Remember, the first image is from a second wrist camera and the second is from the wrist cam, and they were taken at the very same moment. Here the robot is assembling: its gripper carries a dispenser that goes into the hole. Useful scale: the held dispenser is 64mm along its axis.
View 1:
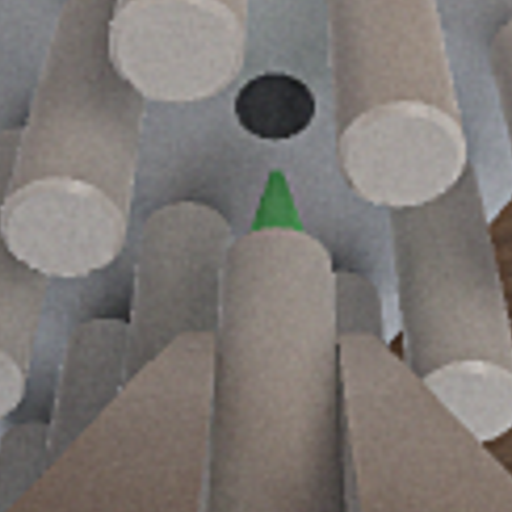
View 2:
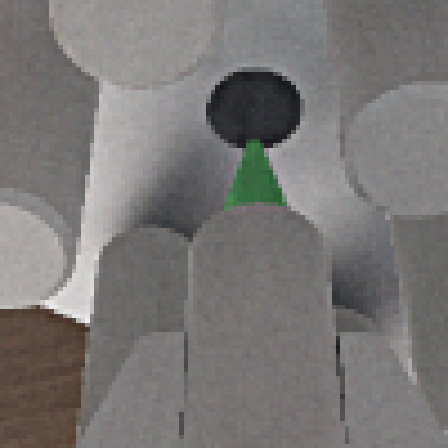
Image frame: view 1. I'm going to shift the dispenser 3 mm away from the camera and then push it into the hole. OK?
No. That move goes the wrong way. Move the dispenser 3 mm towards the camera. Then slide it straight in.
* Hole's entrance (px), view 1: (275, 107)
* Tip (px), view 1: (276, 174)
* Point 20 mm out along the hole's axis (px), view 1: (275, 192)
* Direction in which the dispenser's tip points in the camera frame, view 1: [0.00, -0.51, 0.86]
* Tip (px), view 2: (254, 147)
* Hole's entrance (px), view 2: (254, 110)
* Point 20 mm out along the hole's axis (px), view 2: (257, 209)
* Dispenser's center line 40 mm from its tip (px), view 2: (262, 400)
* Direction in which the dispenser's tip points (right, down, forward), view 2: [0.00, -0.58, 0.82]
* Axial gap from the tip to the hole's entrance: 12 mm
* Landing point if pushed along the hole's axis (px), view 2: (252, 89)
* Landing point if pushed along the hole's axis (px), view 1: (276, 123)
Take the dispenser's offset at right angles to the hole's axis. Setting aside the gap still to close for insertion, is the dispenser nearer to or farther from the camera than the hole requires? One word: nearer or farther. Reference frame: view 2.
nearer
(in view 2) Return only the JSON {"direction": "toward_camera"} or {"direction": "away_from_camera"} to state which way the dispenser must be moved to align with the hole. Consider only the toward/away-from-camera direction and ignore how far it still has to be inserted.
{"direction": "away_from_camera"}
